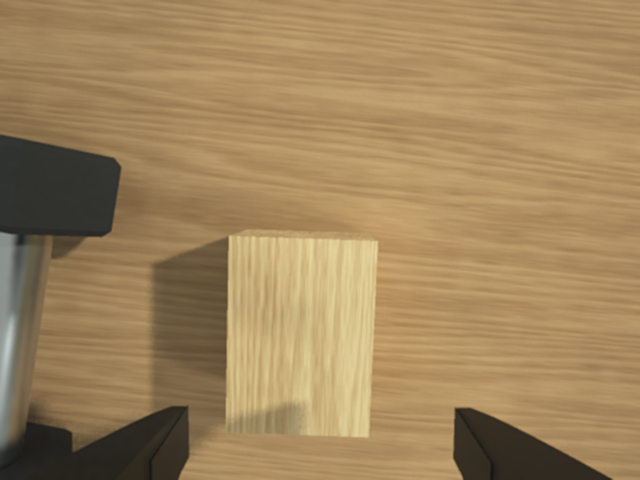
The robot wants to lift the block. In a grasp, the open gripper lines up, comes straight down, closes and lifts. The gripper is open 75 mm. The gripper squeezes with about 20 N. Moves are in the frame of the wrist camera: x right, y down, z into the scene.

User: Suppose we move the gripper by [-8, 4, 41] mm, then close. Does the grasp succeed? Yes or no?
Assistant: No
